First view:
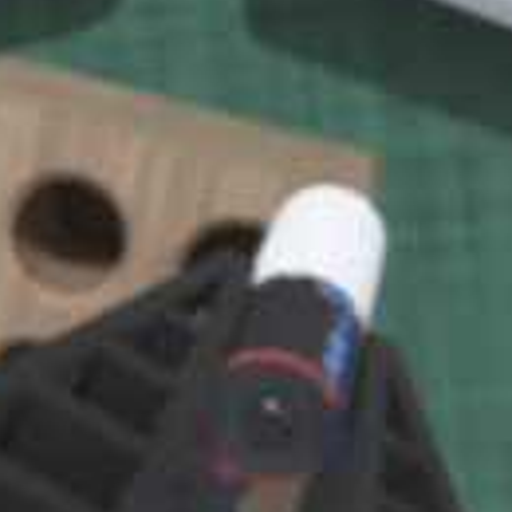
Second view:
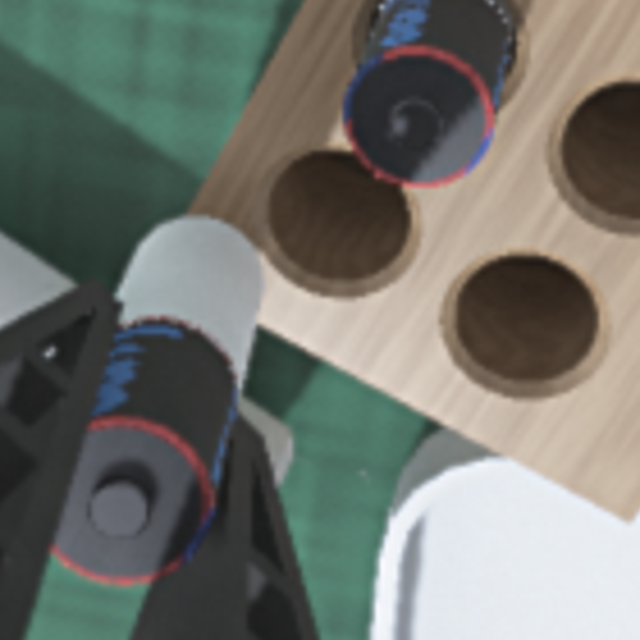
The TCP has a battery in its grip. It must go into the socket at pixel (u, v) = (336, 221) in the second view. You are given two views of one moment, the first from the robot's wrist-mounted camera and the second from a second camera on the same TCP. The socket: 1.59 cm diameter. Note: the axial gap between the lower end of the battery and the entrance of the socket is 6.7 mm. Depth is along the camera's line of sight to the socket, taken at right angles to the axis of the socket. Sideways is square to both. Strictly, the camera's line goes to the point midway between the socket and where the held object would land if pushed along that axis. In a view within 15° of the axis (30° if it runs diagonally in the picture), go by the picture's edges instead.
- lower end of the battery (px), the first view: (328, 239)
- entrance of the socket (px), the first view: (236, 285)
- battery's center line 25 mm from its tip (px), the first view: (302, 317)
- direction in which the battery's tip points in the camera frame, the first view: [0.00, -0.19, 0.98]
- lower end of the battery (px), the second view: (197, 279)
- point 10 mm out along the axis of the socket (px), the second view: (321, 263)
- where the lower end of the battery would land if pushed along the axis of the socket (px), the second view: (212, 251)
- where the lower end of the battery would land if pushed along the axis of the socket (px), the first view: (330, 229)
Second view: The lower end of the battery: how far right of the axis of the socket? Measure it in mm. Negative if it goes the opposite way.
-11.1
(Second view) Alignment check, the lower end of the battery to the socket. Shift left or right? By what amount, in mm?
11.1 mm right
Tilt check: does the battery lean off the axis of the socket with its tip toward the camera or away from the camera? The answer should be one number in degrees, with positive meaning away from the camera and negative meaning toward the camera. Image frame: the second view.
9.2
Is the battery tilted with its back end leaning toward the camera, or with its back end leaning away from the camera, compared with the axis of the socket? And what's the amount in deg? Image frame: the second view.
9.2° toward
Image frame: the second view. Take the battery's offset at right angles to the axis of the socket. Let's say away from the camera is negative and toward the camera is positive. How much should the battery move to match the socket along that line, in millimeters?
+9.5 mm
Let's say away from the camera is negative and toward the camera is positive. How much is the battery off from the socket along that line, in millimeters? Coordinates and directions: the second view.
-9.5 mm
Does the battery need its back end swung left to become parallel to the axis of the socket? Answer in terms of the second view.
yes
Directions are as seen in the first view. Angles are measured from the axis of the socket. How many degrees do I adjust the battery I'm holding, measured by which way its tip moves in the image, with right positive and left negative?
-5.1°
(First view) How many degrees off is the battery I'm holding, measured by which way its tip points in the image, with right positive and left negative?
5.1°
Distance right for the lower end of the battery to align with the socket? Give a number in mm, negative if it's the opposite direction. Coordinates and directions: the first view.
-12.5
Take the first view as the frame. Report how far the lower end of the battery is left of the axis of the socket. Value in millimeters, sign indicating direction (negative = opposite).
-12.5
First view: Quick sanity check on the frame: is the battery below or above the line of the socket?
Above
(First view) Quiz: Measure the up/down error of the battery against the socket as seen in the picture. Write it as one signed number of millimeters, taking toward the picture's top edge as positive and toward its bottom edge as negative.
+7.6 mm
